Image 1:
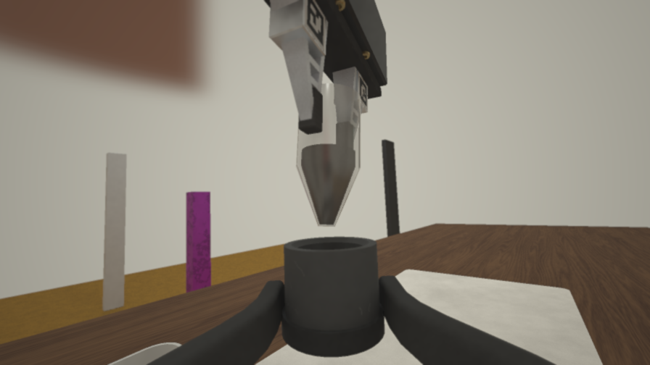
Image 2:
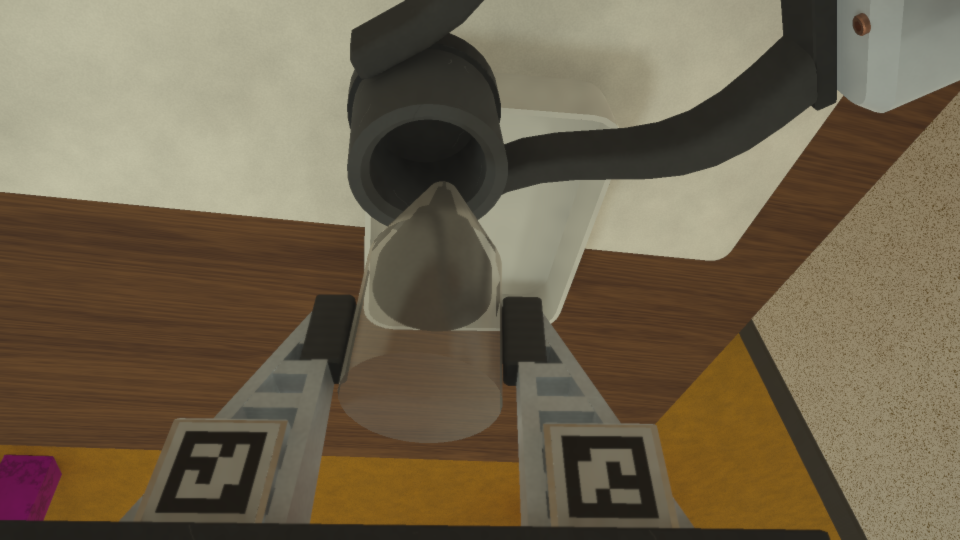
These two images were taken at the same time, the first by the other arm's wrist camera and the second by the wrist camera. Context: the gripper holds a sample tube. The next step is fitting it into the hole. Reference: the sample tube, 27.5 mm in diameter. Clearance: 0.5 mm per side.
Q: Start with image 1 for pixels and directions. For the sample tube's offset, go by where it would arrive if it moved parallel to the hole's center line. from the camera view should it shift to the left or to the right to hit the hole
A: to the right
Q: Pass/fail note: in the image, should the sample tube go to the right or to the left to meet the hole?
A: To the right
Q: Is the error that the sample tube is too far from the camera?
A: No
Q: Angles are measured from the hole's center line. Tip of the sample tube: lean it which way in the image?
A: Right
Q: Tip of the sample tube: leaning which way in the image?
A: Left
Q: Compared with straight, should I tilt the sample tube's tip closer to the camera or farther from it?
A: Farther from the camera.
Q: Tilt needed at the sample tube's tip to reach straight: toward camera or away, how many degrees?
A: Away, 6°
